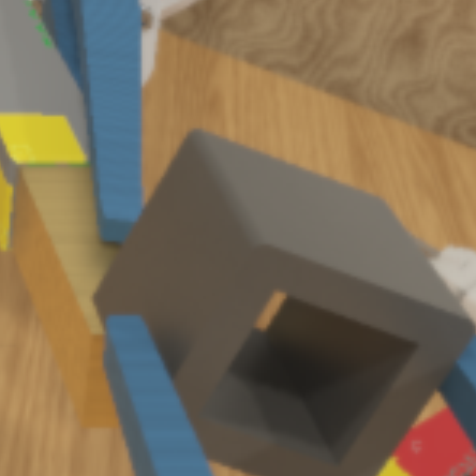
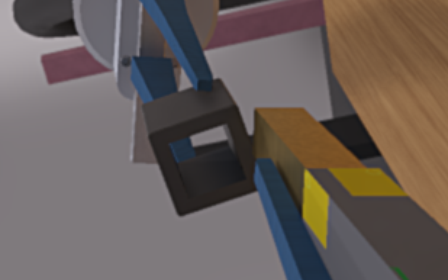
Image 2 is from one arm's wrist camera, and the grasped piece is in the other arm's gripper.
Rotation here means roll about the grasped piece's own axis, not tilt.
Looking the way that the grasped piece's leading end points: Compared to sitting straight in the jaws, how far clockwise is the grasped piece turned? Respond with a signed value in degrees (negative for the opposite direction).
23

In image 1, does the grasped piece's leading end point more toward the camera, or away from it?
Away
